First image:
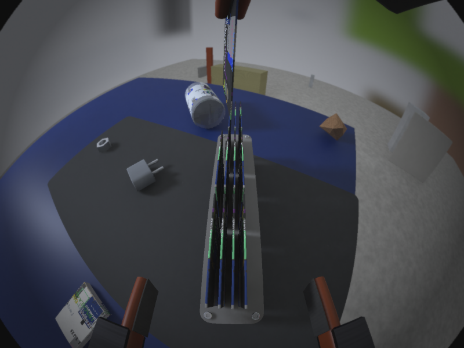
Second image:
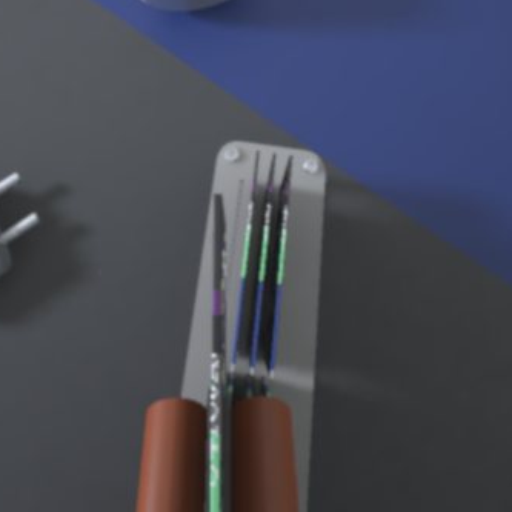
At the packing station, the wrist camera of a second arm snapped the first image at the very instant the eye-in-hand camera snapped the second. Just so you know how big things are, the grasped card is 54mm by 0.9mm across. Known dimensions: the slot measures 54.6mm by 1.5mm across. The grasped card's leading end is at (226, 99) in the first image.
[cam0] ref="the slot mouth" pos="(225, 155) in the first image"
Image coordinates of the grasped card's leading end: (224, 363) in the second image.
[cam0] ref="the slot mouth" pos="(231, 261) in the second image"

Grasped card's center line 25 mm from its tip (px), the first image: (227, 66)
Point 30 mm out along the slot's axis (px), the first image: (224, 132)
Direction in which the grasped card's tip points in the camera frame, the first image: [-0.05, 0.62, 0.78]
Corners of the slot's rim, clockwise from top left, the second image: (239, 182), (243, 182), (222, 352), (218, 352)
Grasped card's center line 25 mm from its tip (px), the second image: (223, 386)
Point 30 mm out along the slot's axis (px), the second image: (230, 254)
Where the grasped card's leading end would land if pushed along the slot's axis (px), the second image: (230, 344)
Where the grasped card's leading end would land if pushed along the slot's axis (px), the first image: (226, 171)
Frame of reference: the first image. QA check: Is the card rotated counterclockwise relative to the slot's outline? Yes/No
Yes
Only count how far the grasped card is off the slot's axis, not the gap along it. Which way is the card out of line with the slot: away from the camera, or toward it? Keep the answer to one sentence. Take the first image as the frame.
It is out of line toward the camera.
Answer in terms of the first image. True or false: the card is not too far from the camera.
True
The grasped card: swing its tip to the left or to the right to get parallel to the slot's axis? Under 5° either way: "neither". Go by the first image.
neither
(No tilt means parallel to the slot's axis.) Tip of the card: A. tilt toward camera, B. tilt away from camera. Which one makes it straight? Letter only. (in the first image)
A
